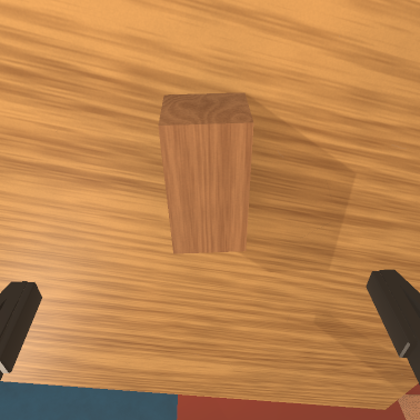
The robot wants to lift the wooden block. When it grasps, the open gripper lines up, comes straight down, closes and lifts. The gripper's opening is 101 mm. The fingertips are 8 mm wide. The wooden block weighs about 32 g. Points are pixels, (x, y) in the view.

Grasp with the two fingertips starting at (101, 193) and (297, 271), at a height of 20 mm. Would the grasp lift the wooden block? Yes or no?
No
